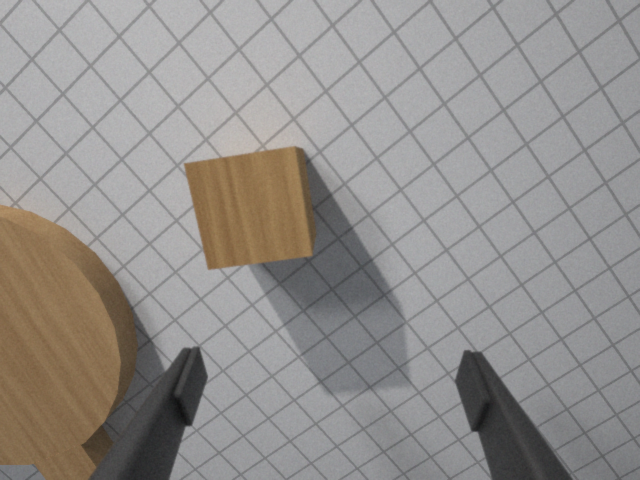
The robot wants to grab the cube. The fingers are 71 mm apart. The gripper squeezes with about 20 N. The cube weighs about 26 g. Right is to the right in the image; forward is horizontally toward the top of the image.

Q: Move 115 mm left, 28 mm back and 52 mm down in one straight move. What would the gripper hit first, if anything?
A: The paddle

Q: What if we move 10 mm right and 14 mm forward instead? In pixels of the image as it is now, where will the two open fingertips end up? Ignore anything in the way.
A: [237, 315] and [500, 318]
